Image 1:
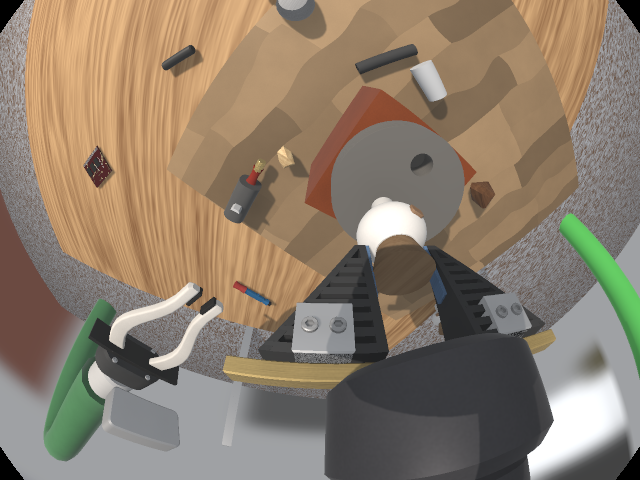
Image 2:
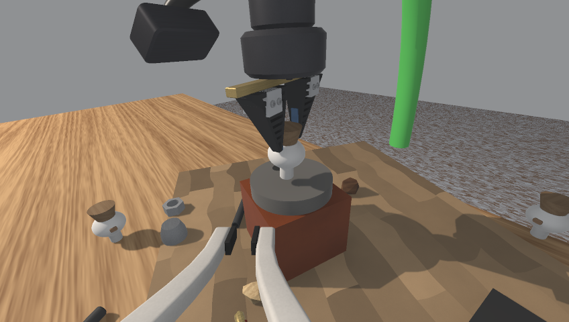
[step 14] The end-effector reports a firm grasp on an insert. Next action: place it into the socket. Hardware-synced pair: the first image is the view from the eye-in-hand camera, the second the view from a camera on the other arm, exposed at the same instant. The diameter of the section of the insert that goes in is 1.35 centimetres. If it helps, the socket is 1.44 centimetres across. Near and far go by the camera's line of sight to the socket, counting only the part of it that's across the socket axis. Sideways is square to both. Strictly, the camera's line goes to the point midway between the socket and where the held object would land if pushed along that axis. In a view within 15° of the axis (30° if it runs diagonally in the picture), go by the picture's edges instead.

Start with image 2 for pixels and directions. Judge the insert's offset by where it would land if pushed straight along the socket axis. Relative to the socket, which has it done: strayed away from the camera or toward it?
toward
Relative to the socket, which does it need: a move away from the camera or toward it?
away
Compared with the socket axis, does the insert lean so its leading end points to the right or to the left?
left
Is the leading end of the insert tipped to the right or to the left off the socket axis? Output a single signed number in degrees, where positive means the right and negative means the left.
-2
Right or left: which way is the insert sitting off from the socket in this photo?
right
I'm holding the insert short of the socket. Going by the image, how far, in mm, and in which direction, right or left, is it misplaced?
8.0 mm, right
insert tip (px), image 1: (382, 206)
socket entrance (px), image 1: (422, 165)
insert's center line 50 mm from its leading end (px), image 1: (403, 271)
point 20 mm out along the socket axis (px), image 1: (435, 179)
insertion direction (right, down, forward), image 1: [0.03, -0.62, 0.78]
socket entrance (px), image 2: (278, 167)
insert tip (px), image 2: (286, 176)
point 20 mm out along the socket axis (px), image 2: (277, 151)
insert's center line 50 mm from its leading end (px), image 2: (286, 128)
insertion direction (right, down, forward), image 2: [0.05, 0.90, 0.44]
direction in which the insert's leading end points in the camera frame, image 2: [0.02, 0.89, 0.46]
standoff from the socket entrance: 7.8 mm
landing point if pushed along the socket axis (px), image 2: (286, 182)
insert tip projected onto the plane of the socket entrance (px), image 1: (380, 200)
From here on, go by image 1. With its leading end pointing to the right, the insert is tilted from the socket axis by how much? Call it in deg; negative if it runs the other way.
+1
